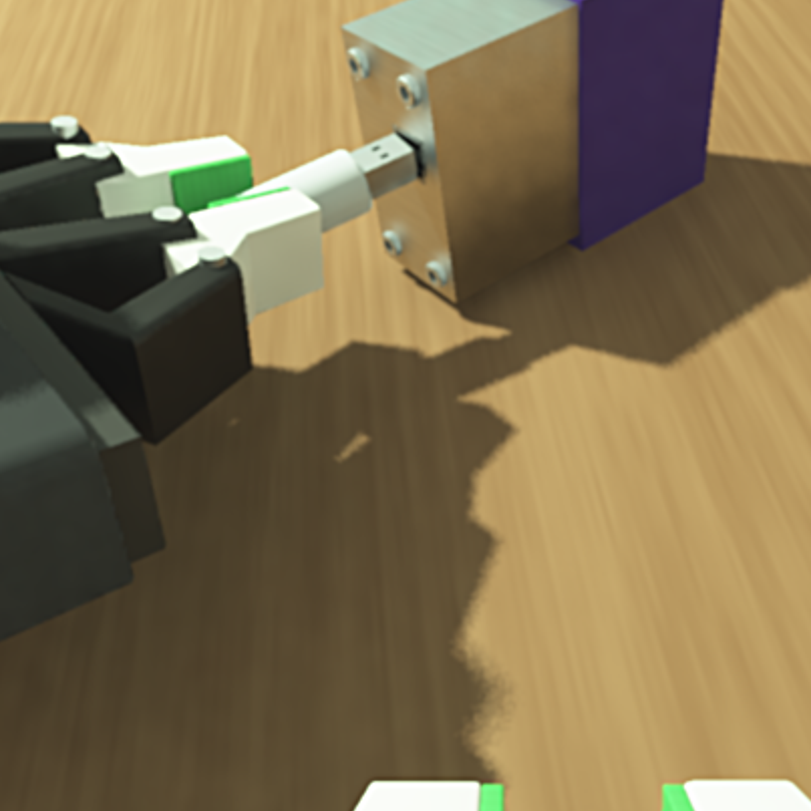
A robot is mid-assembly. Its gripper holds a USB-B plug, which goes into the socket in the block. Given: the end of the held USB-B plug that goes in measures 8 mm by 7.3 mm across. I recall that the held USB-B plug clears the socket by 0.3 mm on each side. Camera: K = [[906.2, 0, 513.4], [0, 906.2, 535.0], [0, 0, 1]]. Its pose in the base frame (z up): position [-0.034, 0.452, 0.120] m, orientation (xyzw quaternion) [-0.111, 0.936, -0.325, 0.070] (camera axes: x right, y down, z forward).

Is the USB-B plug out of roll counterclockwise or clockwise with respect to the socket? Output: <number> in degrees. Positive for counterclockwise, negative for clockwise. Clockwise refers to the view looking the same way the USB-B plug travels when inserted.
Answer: -1.7
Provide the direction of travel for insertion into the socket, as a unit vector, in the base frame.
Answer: [-0.57, -0.82, 0.00]
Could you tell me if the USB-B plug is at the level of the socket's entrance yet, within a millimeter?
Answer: Yes
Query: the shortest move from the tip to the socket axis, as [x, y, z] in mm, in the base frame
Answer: [0.0, 0.0, 0.1]
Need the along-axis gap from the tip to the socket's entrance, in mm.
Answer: 0.8 mm
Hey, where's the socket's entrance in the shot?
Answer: [410, 155]
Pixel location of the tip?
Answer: [407, 157]
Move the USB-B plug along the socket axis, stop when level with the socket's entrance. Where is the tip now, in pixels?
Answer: [410, 156]
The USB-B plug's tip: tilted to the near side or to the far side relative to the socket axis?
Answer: Near side
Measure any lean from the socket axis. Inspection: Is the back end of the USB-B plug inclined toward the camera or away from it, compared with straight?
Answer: The back end is inclined 8.9° away from the camera.
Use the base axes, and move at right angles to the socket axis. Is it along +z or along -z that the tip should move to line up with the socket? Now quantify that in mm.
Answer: +z, 0.1 mm
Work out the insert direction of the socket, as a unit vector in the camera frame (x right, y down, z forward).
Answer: [0.76, -0.54, 0.37]
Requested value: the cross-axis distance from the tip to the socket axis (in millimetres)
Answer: 0.1 mm
